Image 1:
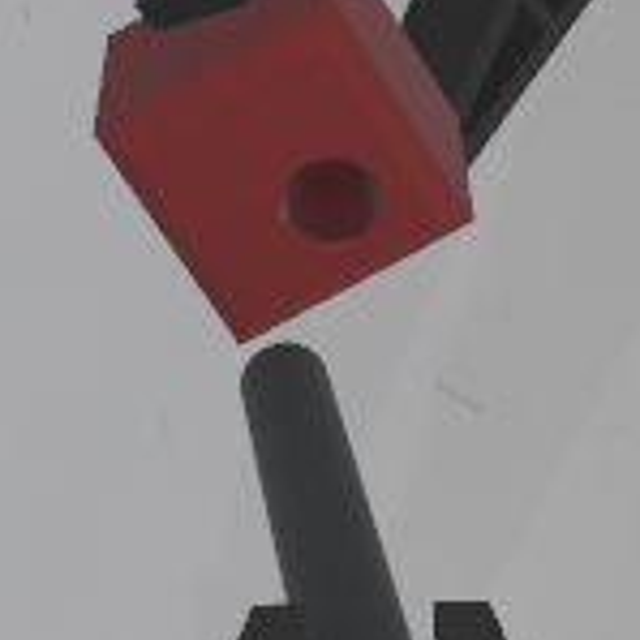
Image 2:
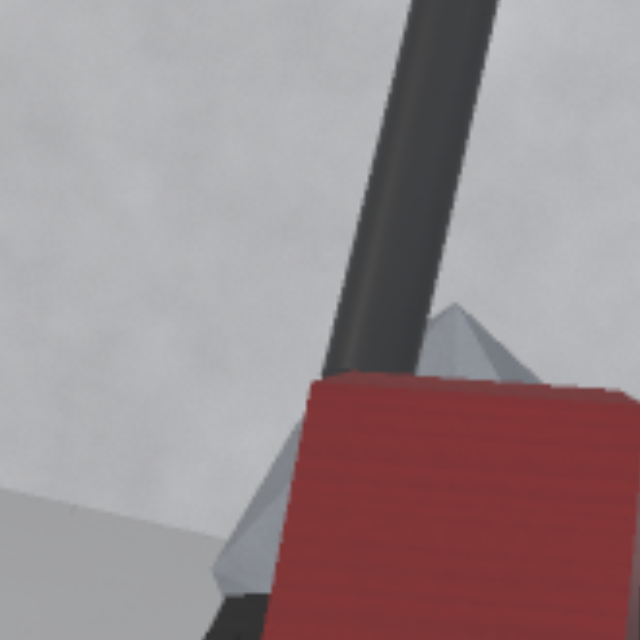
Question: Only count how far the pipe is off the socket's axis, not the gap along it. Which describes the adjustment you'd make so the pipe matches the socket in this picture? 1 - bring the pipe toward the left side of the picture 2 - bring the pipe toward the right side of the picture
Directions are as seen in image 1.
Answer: 2
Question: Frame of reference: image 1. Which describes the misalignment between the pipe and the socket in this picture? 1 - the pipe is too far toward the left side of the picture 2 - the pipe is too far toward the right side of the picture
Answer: 1
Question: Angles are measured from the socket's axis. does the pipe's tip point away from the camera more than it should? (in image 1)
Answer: yes
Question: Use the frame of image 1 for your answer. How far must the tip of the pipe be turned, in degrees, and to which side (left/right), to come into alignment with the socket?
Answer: 6 degrees, right
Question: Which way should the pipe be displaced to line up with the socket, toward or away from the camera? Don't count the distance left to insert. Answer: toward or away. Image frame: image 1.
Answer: toward
